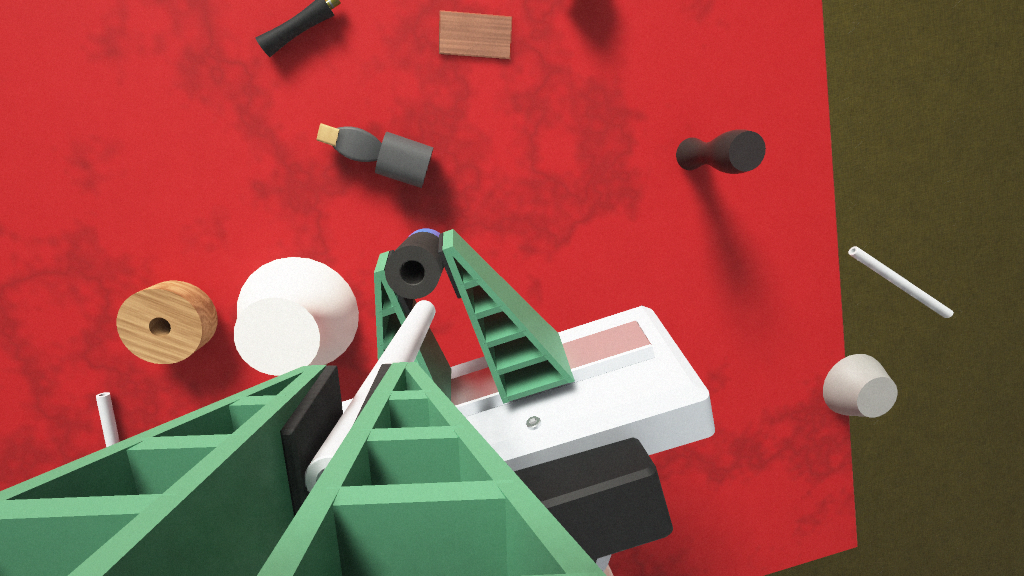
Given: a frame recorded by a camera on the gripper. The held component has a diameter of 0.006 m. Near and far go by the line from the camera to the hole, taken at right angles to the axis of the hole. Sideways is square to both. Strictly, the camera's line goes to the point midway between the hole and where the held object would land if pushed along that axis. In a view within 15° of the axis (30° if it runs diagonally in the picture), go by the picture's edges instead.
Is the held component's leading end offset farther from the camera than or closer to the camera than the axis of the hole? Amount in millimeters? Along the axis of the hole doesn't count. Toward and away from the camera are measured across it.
farther, 7.3 mm
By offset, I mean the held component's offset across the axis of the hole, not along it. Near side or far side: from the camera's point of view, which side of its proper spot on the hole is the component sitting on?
Far side
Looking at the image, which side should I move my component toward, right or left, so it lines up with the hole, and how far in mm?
Left, 7.7 mm
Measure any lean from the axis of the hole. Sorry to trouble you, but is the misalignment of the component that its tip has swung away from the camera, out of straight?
Yes
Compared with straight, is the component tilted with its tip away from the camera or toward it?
It's tilted with its tip away from the camera.
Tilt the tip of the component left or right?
Left
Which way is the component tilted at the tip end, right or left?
Right
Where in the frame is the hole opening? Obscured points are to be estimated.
(412, 272)
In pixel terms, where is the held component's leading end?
(424, 311)
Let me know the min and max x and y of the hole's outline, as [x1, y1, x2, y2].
[400, 260, 424, 284]
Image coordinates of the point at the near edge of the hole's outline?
(417, 262)
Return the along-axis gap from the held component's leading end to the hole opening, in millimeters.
3.5 mm
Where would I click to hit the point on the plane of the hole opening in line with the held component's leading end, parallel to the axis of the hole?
(425, 307)
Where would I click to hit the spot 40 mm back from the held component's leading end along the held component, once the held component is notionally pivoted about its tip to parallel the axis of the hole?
(400, 369)
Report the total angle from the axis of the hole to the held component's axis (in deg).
4.2°
